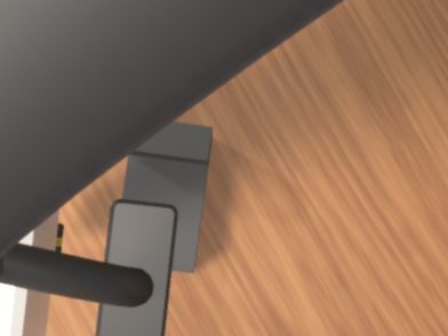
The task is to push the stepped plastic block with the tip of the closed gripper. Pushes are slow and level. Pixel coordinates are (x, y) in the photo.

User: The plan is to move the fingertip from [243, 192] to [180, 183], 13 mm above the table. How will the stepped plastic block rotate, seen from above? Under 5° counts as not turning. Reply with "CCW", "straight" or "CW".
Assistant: straight
